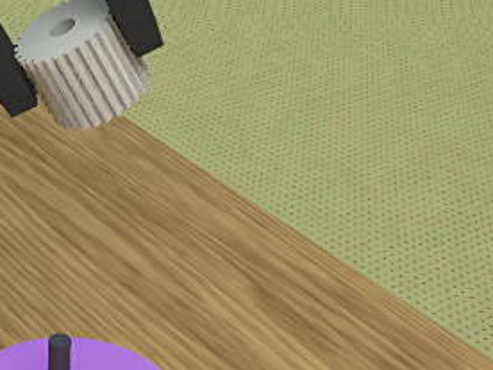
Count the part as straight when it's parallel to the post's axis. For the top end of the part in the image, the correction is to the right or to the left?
right
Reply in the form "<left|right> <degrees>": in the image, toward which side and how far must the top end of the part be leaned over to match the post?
right 28
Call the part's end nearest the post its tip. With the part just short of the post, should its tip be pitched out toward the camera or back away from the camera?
Out toward the camera
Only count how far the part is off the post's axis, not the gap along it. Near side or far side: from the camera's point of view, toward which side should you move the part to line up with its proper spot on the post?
Near side
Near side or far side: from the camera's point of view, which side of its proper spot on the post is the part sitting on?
Far side
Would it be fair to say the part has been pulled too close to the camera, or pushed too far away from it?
pushed
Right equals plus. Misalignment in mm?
8.0 mm
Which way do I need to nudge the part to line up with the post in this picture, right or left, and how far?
Left, 8.0 mm
